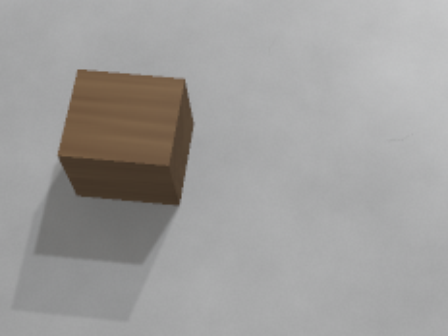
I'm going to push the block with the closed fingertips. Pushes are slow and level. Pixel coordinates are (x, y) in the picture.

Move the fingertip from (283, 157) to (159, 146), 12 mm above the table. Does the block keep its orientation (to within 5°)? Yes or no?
Yes
